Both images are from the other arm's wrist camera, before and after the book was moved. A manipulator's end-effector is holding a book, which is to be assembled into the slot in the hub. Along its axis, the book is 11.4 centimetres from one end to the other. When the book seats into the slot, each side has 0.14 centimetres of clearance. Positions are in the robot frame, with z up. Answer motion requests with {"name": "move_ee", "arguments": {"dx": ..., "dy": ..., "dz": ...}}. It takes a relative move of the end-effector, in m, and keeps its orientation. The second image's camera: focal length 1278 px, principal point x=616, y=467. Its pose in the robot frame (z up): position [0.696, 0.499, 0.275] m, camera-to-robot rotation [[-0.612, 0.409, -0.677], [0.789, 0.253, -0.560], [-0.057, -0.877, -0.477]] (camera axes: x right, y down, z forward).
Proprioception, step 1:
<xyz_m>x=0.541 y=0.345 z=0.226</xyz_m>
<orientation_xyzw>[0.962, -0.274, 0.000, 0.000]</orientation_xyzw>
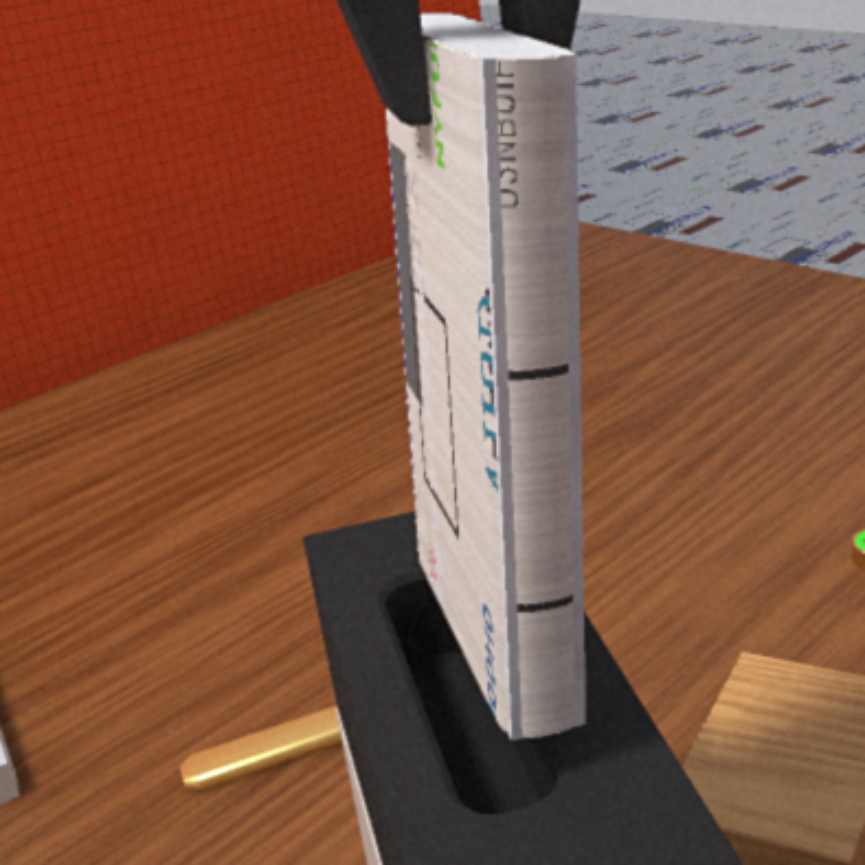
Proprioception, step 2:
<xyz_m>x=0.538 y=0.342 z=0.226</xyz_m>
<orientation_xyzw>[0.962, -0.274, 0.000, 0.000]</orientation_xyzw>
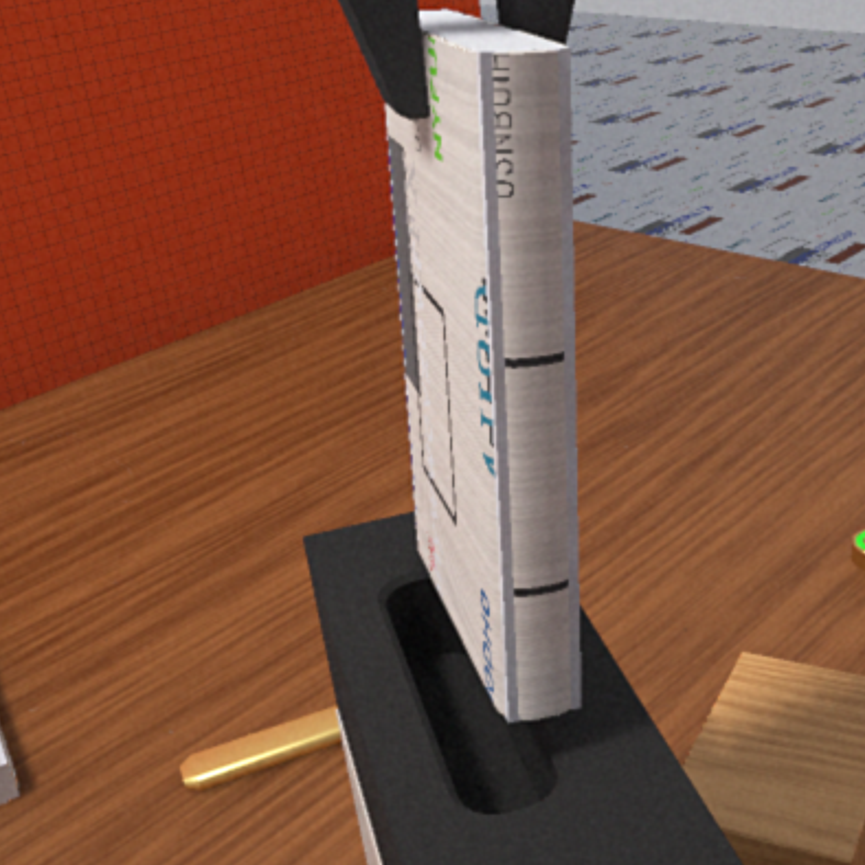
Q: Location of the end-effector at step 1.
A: x=0.541 y=0.345 z=0.226

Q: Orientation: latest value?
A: [0.962, -0.274, 0.000, 0.000]

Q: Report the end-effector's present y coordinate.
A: 0.342

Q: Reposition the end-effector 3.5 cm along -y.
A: {"name": "move_ee", "arguments": {"dx": 0.000, "dy": -0.035, "dz": 0.000}}
